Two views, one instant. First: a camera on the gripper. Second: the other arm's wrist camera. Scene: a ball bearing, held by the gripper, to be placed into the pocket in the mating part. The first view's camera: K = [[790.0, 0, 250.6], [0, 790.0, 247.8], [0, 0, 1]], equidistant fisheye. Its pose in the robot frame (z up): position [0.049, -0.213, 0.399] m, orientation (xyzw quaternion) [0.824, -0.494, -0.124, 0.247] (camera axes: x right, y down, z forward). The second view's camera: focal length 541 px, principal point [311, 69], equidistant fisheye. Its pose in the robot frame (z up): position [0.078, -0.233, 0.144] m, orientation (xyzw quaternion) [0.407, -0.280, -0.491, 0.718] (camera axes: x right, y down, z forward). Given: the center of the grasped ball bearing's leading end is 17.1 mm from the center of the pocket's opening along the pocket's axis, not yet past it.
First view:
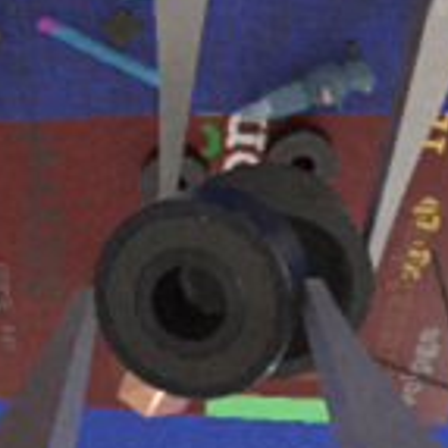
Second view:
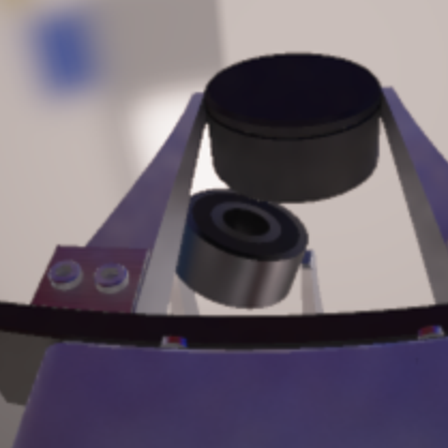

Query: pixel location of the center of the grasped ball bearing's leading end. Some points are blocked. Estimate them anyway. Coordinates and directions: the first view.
[215, 279]

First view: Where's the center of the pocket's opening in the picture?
[271, 292]

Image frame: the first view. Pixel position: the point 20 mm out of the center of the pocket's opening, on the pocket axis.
[280, 334]

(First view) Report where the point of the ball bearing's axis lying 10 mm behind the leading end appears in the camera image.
[201, 292]

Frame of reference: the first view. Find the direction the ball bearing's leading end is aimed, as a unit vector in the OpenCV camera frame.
[0.22, -0.22, 0.95]

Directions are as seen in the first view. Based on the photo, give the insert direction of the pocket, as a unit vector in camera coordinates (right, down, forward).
[-0.07, -0.39, 0.92]

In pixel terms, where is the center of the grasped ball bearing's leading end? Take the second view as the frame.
[246, 221]

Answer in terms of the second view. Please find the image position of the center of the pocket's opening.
[294, 155]

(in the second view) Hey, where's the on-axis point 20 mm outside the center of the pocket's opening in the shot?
[296, 209]

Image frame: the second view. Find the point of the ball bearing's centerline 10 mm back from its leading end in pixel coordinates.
[238, 247]

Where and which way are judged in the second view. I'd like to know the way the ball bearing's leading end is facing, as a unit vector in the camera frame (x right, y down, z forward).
[0.30, -0.93, -0.22]

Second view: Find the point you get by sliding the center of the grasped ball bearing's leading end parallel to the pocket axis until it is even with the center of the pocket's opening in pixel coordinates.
[241, 174]

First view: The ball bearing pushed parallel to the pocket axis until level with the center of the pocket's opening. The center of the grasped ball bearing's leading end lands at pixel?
[212, 246]

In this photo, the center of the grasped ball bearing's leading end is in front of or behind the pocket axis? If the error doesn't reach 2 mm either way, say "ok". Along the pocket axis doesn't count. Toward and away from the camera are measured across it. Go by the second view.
In front

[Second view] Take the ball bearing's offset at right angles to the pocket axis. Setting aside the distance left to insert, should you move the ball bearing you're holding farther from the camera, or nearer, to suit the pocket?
Farther

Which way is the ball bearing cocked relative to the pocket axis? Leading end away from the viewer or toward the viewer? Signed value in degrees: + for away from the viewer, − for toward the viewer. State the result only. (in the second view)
6

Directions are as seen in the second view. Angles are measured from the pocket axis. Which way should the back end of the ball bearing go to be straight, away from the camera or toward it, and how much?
Away from the camera, 6 degrees.

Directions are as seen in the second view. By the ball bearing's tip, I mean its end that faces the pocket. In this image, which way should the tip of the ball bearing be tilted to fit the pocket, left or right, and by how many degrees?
Left, 19 degrees

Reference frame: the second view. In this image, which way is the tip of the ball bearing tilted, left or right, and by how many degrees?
Right, 19 degrees

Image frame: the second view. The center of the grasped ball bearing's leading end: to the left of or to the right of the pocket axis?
Left

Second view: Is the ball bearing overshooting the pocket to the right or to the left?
left

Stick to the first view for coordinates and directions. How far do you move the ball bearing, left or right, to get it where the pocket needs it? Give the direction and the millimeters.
11.7 mm right

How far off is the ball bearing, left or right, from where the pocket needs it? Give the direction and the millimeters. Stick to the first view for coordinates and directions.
11.7 mm left

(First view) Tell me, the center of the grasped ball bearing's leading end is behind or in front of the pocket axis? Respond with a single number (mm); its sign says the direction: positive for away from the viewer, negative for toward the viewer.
-13.7

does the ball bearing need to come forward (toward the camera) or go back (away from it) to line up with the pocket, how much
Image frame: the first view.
back, 13.7 mm

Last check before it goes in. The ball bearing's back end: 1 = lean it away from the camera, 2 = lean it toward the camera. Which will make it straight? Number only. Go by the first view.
1
